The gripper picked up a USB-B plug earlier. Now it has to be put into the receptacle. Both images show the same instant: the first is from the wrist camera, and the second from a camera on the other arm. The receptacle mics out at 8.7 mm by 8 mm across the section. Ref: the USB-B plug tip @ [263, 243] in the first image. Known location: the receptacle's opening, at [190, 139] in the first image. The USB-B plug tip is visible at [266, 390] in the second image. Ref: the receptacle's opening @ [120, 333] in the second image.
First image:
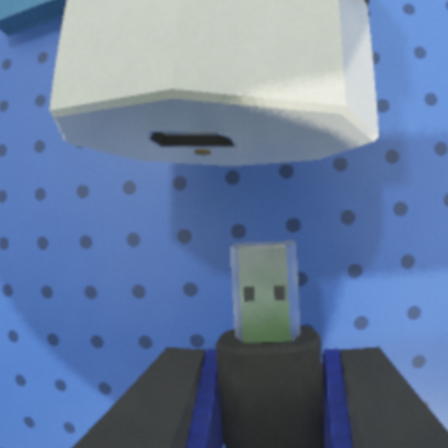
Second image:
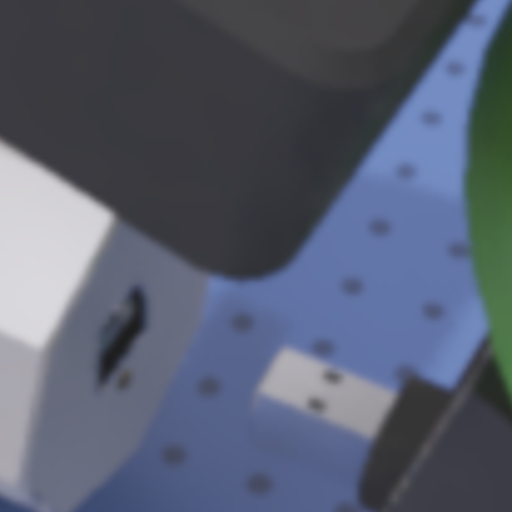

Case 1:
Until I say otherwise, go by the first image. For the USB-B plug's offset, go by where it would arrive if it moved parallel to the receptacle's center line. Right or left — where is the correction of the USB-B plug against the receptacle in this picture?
Left
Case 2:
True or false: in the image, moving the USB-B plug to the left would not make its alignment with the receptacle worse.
True
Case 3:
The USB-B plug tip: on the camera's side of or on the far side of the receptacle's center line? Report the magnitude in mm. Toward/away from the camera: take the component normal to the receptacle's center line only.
9 mm to the far side
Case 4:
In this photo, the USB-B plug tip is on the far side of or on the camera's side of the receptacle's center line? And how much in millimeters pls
9 mm to the far side
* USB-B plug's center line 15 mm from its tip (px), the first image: [269, 357]
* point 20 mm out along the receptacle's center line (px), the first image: [189, 327]
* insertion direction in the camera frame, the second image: [-0.90, -0.35, 0.27]
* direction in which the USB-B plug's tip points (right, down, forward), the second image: [-0.91, -0.35, 0.22]
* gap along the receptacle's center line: 11 mm
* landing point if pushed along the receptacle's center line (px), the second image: [161, 345]
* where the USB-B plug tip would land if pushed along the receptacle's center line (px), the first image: [262, 154]
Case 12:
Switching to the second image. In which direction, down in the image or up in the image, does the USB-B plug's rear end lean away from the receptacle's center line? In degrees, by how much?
0.8° up
